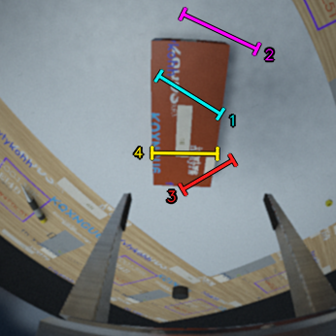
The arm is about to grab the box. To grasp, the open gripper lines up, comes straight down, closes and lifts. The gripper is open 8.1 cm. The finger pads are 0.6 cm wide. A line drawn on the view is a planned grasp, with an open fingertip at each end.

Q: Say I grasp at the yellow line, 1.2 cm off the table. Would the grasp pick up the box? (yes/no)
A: yes
